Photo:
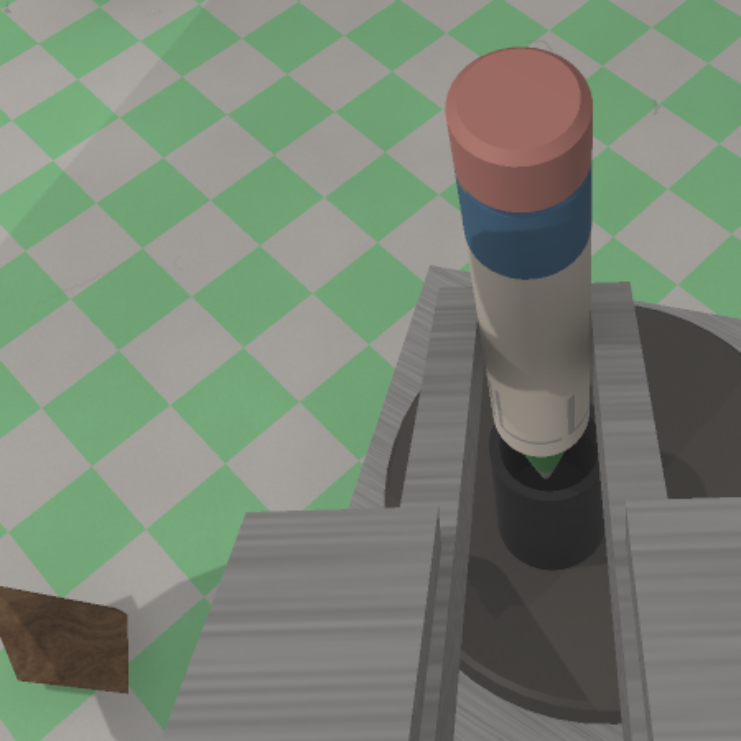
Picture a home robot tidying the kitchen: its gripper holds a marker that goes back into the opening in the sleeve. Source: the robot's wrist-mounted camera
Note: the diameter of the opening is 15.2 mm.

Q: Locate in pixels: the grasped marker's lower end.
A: [546, 474]
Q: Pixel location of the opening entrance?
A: [549, 443]
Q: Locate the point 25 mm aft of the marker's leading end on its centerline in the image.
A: [541, 408]
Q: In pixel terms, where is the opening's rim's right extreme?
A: [600, 441]
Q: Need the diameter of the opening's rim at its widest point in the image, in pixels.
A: 101
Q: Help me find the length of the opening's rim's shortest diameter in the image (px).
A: 92
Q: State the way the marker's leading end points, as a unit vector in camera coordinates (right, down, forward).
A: [0.03, 0.55, 0.83]
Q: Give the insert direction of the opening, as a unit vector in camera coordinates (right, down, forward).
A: [0.03, 0.64, 0.77]
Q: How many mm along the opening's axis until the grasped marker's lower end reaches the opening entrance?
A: 2.1 mm
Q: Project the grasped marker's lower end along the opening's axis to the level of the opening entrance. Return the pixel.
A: [546, 480]
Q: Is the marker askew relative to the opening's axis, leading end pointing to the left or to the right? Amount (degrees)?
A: 1° right
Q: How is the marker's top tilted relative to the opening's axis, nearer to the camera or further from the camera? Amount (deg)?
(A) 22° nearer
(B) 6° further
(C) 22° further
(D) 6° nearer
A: D
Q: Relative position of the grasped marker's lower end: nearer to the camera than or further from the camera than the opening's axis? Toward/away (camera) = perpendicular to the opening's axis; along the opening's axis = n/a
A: nearer
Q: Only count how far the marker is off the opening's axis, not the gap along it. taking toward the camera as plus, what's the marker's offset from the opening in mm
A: +5.9 mm
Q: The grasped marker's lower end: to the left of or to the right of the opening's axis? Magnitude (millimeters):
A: 0.7 mm left
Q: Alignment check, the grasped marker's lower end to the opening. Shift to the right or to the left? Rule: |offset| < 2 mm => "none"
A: none
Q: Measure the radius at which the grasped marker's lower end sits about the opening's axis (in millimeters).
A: 6.0
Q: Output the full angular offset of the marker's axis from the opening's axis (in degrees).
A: 6
